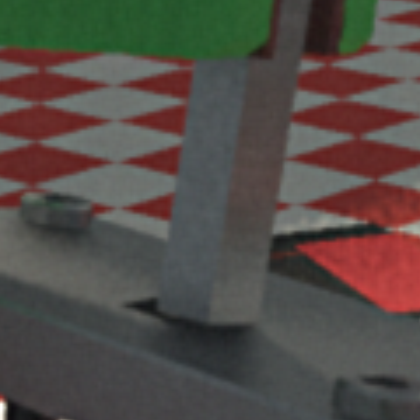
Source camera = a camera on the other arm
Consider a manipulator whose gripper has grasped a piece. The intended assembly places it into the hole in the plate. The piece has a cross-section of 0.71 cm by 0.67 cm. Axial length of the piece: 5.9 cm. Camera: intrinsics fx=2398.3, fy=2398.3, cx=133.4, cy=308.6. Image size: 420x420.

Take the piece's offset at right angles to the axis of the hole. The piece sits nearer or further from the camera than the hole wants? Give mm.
Nearer, 2.1 mm.
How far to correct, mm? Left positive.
1.9 mm
